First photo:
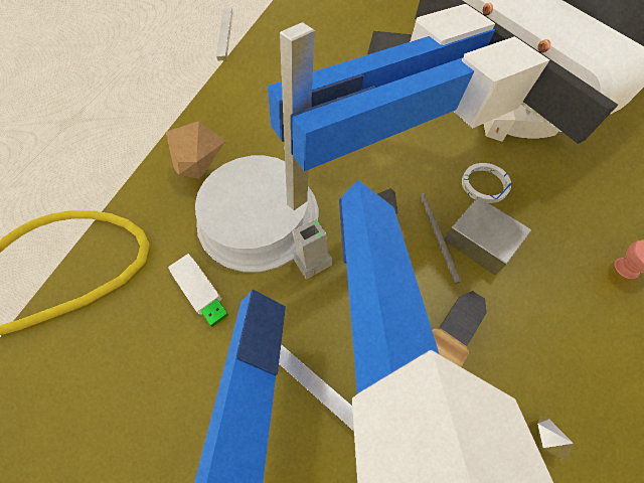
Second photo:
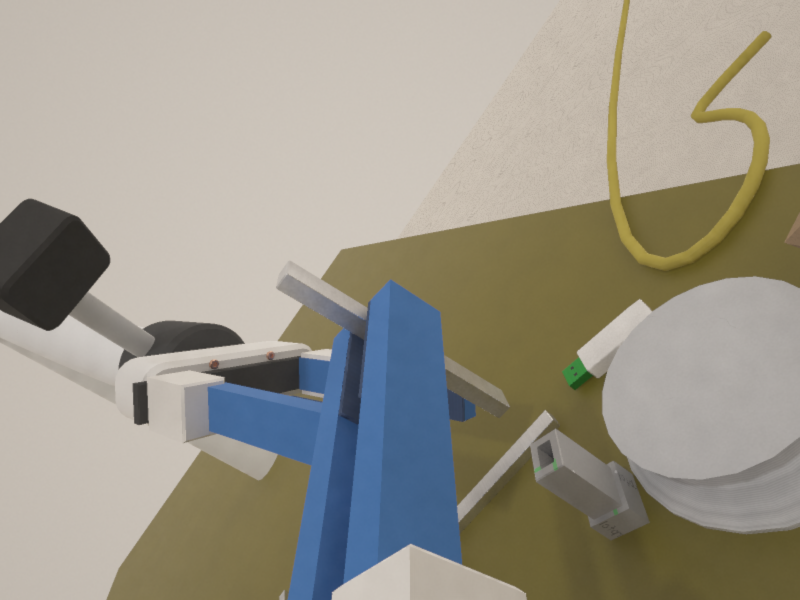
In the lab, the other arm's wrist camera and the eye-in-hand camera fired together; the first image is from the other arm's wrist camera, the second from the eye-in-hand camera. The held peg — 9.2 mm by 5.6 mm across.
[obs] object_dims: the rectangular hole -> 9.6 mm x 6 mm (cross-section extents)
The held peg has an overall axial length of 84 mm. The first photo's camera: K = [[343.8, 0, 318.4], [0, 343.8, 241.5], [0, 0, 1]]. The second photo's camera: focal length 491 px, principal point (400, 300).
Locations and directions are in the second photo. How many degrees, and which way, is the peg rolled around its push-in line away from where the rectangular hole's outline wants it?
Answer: 13° counterclockwise.
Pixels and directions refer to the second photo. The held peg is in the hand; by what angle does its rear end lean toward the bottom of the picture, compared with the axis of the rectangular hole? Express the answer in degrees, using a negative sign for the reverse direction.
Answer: 3
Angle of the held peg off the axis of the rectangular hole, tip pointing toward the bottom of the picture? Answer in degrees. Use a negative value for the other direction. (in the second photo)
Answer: -3
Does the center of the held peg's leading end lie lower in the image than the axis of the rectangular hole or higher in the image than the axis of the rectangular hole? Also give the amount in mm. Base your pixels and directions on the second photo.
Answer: Higher, 5.3 mm
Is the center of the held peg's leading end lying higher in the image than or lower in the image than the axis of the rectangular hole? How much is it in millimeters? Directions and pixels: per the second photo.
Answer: Higher, 5.3 mm
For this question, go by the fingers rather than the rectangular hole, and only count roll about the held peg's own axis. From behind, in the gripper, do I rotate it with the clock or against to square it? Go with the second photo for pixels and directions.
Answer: with
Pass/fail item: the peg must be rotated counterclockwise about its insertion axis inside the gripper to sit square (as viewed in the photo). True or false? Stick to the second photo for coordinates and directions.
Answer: False
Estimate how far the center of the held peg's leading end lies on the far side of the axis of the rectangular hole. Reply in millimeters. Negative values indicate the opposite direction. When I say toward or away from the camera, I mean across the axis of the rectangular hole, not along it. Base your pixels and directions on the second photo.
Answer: 0.0
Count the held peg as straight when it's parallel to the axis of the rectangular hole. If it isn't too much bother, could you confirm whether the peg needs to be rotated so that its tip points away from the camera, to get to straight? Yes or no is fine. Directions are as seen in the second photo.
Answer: No
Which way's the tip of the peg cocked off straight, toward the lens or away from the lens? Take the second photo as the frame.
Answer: Away
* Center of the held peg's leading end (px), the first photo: (297, 203)
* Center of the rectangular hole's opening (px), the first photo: (309, 232)
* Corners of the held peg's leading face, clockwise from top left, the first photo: (286, 204), (300, 195), (307, 201), (293, 211)
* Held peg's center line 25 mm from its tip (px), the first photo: (297, 168)
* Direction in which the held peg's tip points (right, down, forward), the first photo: [-0.06, 0.51, 0.86]
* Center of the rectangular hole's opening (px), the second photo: (545, 454)
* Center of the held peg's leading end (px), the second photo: (500, 404)
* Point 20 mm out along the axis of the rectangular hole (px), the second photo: (504, 426)
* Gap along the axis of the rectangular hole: 25.7 mm
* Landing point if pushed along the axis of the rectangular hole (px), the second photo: (553, 441)
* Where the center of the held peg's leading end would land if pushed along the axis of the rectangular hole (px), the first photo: (301, 228)
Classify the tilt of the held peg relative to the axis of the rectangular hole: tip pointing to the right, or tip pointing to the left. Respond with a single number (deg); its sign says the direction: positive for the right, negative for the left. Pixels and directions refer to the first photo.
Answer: -5
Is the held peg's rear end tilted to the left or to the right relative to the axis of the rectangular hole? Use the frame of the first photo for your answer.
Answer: Right
